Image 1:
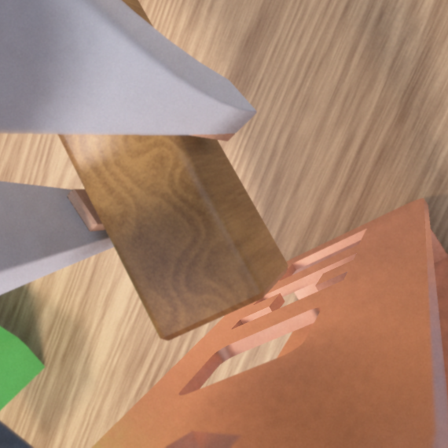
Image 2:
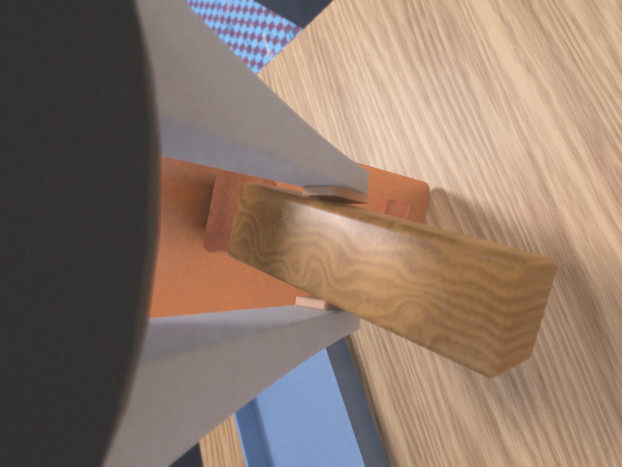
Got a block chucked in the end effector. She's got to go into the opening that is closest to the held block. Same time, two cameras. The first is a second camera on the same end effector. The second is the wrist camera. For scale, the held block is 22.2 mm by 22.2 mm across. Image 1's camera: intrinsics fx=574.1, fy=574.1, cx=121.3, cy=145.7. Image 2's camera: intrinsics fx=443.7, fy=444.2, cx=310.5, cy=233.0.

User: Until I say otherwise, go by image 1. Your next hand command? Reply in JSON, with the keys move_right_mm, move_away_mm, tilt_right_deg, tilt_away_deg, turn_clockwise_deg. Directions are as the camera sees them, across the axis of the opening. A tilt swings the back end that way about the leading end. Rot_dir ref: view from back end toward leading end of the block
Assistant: {"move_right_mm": -0.1, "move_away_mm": -0.1, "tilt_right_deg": 0, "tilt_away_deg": 0, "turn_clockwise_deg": 0}
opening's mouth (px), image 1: [252, 349]
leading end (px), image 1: [229, 305]
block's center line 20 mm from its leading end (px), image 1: [178, 210]
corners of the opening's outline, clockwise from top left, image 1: [217, 349], [324, 303], [300, 348], [172, 399]
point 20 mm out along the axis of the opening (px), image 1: [199, 251]
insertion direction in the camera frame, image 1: [0.46, 0.86, -0.20]
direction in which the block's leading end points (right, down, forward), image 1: [0.46, 0.87, -0.21]
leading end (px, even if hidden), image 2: [260, 221]
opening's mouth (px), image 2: [242, 215]
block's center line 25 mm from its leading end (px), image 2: [321, 242]
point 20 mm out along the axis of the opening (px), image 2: [285, 230]
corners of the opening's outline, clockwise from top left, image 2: [217, 169], [279, 181], [264, 254], [201, 252]
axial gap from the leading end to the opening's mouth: 8.8 mm
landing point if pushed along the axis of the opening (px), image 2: [243, 215]
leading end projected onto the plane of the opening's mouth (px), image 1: [252, 348]
